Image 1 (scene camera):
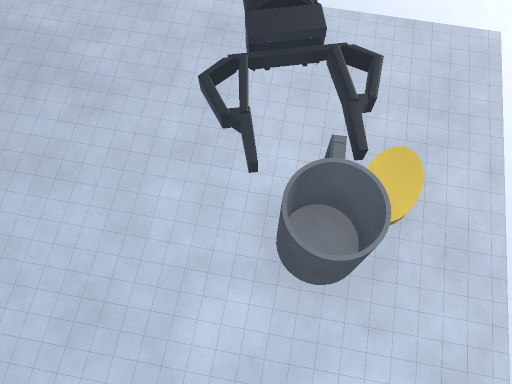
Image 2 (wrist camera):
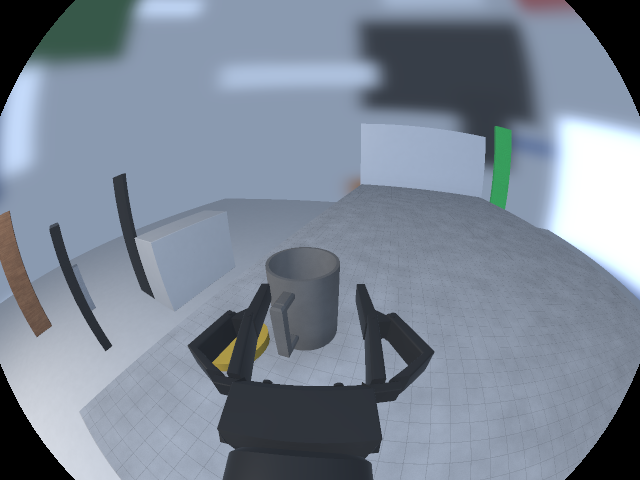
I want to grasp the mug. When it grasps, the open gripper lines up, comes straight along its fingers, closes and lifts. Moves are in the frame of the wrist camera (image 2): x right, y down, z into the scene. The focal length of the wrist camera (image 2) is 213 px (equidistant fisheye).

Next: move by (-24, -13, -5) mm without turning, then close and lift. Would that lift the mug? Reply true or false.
false

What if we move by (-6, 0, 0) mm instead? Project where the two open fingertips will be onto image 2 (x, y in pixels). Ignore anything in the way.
(264, 291) and (349, 292)

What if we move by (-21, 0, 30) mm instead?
(257, 284) and (330, 285)
